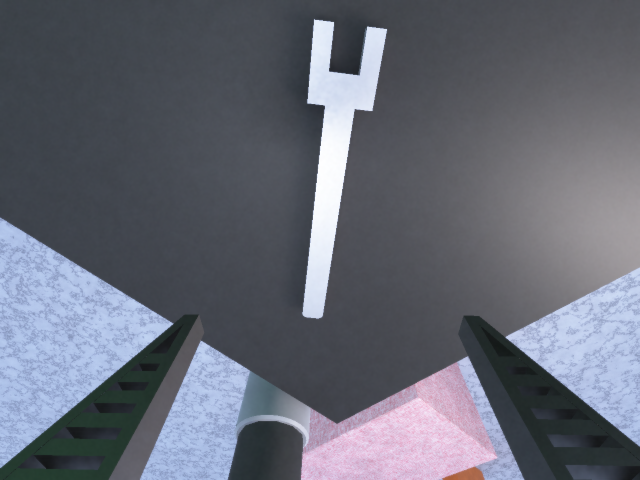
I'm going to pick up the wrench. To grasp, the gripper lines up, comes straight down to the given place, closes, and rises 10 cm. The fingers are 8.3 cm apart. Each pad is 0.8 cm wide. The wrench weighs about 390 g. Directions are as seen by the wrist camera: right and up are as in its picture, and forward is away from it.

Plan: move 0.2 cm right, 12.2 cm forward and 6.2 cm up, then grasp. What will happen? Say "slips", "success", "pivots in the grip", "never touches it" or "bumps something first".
success
